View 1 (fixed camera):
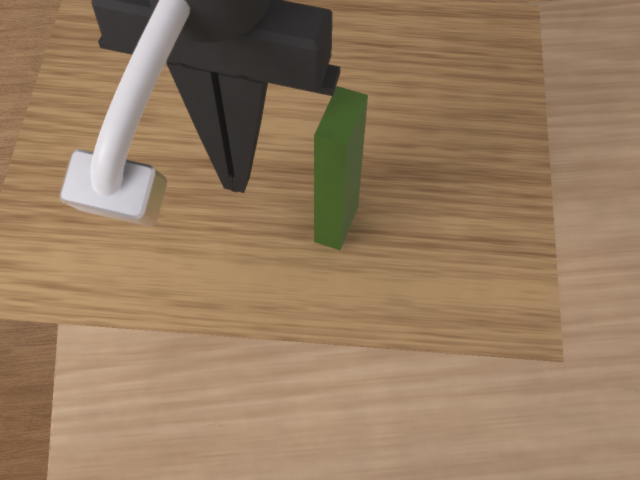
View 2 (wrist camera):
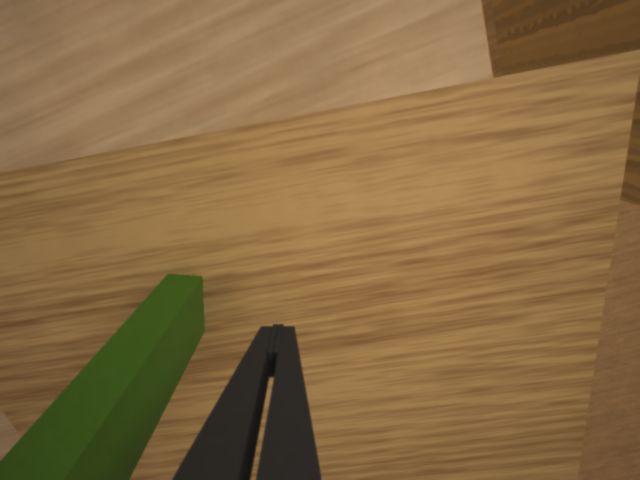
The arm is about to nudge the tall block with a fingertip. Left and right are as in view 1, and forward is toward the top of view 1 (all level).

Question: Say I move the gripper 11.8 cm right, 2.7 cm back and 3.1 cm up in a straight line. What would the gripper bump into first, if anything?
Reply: The tall block
